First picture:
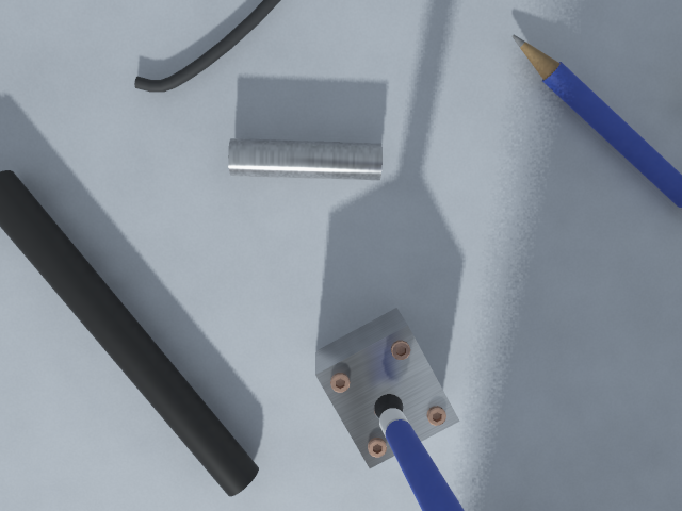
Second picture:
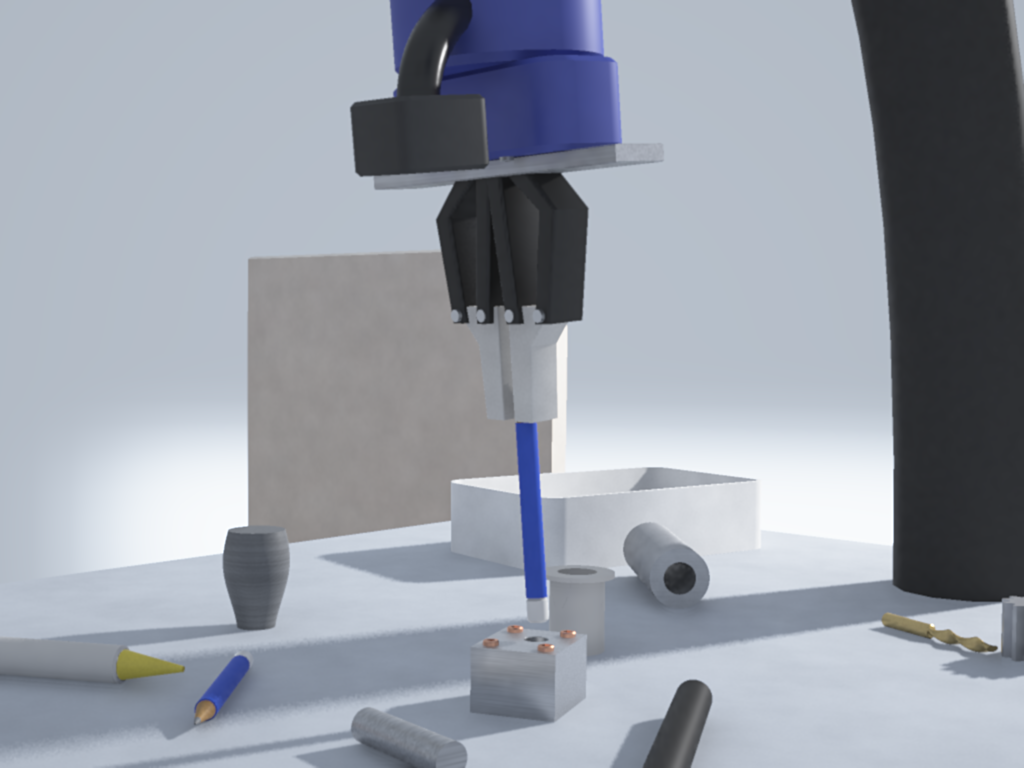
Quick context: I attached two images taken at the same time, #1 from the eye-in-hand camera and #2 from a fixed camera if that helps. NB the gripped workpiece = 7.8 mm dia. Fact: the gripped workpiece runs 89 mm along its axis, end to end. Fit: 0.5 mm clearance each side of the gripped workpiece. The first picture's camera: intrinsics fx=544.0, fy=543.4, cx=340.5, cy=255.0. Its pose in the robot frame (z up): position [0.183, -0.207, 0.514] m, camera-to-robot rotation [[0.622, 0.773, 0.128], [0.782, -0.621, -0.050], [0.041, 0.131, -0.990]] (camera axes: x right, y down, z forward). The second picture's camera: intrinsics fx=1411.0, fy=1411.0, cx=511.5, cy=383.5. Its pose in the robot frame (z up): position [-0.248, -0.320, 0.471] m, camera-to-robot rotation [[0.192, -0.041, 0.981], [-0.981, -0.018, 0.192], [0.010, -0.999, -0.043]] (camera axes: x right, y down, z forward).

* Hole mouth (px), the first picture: (388,408)
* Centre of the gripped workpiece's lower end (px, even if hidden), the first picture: (391,419)
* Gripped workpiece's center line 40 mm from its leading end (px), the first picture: (434,495)
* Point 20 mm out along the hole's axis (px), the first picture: (398,438)
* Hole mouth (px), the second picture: (536,639)
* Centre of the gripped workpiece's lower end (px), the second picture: (538,622)
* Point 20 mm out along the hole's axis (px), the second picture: (536,584)
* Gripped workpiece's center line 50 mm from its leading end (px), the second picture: (529,483)
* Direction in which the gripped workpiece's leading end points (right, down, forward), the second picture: [0.06, 1.00, -0.04]
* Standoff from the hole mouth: 6.2 mm
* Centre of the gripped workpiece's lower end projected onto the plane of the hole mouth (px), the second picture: (537,638)
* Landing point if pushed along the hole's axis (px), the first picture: (388,410)
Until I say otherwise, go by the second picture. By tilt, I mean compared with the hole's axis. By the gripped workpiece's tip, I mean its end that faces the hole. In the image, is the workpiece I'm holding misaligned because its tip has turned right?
Yes
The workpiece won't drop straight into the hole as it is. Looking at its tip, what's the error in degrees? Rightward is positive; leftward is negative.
+4°
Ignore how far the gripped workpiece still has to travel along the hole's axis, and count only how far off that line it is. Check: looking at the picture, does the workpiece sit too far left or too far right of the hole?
Too far right
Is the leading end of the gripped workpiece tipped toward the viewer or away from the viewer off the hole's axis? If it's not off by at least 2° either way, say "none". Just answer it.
Toward
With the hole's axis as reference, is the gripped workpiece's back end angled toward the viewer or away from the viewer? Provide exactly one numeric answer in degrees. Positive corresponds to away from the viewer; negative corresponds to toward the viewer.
5
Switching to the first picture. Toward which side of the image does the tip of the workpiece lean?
Left
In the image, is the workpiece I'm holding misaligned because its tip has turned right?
No
